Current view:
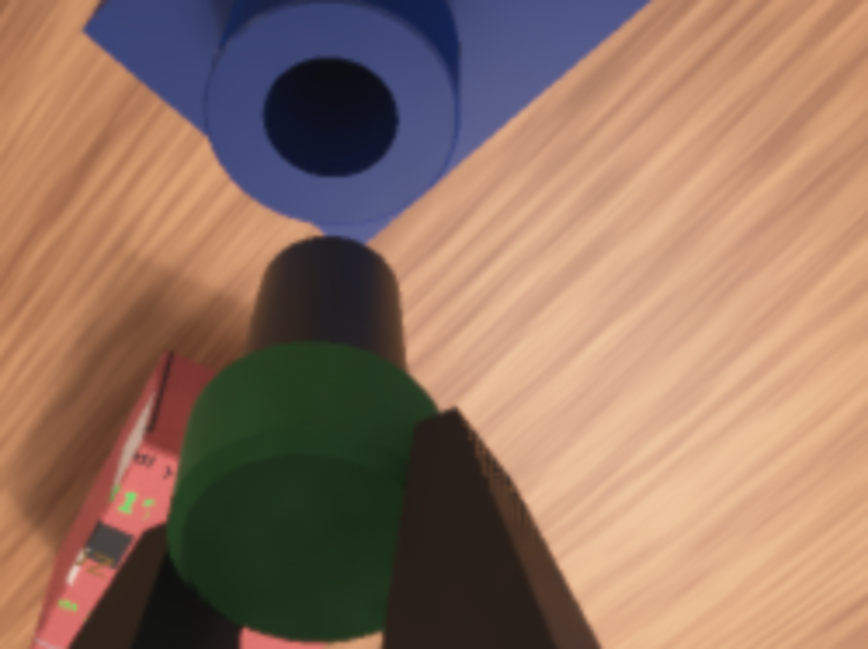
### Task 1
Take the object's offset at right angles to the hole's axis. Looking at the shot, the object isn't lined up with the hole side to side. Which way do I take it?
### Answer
Left
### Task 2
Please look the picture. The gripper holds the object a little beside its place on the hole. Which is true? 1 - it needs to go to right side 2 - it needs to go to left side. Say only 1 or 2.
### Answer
2
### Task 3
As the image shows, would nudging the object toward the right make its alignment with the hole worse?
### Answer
Yes
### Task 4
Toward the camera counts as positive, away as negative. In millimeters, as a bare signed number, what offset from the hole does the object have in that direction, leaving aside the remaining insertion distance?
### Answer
-2.6
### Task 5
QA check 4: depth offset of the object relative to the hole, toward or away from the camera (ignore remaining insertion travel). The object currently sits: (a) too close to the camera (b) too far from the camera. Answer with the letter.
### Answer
b
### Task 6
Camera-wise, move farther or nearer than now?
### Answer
Nearer
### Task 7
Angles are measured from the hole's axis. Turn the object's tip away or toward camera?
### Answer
toward
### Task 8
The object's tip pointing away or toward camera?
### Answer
away
